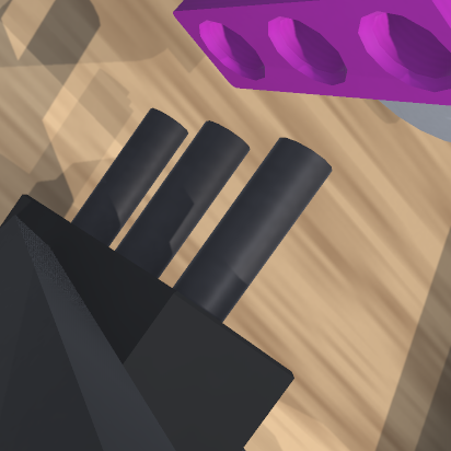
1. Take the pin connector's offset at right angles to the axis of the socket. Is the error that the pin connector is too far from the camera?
Yes
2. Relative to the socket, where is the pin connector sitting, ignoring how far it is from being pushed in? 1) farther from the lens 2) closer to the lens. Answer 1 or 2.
1
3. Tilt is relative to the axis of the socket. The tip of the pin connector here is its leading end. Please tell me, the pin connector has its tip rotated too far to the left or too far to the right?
Too far to the left.
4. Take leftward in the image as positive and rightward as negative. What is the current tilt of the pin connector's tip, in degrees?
7°
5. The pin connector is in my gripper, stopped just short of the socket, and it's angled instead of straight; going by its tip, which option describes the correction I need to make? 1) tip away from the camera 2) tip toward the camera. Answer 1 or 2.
1
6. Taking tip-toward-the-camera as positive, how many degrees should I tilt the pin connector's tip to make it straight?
-6 degrees
